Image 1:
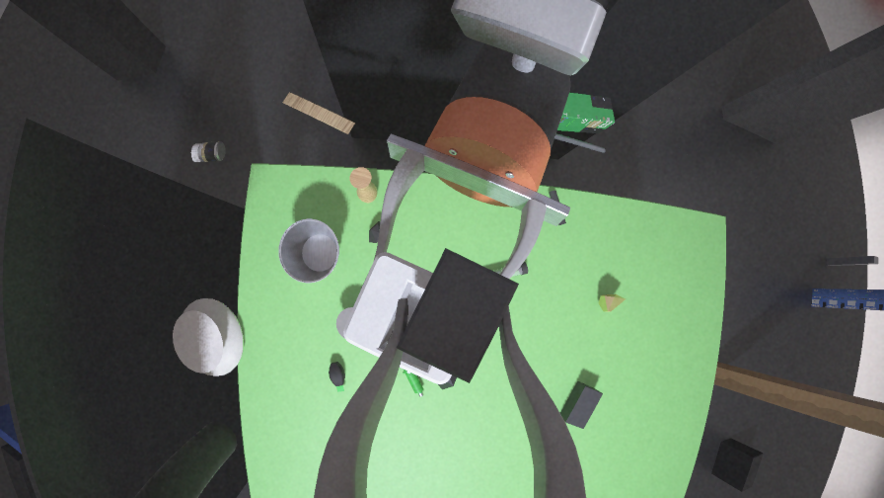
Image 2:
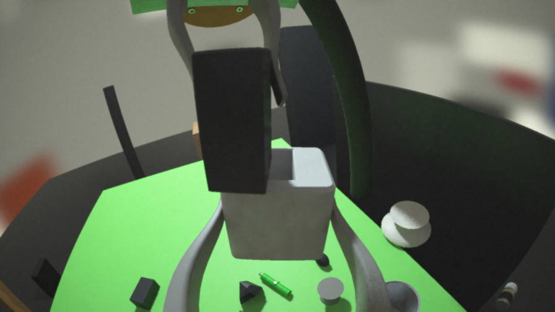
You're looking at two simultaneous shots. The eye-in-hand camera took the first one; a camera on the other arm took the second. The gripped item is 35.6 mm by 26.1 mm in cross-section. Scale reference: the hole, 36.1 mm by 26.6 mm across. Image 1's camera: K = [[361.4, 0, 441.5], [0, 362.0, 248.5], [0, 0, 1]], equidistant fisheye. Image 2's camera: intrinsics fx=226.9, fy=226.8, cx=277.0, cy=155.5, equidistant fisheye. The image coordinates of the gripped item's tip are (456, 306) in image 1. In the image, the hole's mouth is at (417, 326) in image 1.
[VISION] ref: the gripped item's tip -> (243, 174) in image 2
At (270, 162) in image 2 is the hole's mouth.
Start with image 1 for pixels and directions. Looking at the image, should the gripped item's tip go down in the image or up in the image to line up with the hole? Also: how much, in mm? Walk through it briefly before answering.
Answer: Leading end at (456, 306), hole at (417, 326)
Gap along the axis ≈ 1.5 mm
Pushed straight in, it lands at (456, 306)
Its miss has a component of 20.3 px up in the image
Scale that way ≈ 2.06 px/mm
Offset = 20.3 / 2.06 = 9.9 mm
So: Down, 9.9 mm
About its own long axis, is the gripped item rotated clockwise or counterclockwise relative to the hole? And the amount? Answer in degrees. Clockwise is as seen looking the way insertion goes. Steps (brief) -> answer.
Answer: Across its leading end, its midline runs from (433, 295) to (478, 317)
Matched to the hole, that would run from (433, 296) to (478, 316)
So it's rolled about 2° clockwise
So: Clockwise, 2°
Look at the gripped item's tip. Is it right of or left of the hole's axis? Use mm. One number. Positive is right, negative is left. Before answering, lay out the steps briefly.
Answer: Leading end at (456, 306), hole at (417, 326)
Gap along the axis ≈ 1.5 mm
Pushed straight in, it lands at (456, 306)
Its miss has a component of 38.7 px right
Scale that way ≈ 2.07 px/mm
Offset = 38.7 / 2.07 = 18.7 mm
So: 18.7
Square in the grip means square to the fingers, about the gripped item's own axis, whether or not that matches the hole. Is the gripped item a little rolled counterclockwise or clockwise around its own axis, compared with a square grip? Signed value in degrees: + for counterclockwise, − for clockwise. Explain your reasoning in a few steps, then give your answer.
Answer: Across its leading end, its midline runs from (433, 295) to (478, 317)
Square in the fingers, that would run from (431, 306) to (480, 306)
So it's rolled about 26° clockwise
So: -26
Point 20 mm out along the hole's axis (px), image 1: (412, 331)
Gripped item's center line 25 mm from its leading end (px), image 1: (456, 309)
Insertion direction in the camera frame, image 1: [0.03, 0.11, 0.99]
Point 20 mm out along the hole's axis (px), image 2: (270, 128)
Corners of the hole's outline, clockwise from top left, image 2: (251, 148), (292, 149), (295, 179), (242, 178)
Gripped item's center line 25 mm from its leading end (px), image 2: (240, 127)
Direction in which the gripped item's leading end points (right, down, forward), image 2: [0.00, 0.90, 0.44]
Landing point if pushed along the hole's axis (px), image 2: (243, 176)
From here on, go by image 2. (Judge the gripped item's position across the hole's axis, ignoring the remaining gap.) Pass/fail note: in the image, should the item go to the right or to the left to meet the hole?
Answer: To the right
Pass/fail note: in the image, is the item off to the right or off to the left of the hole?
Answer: Off to the left
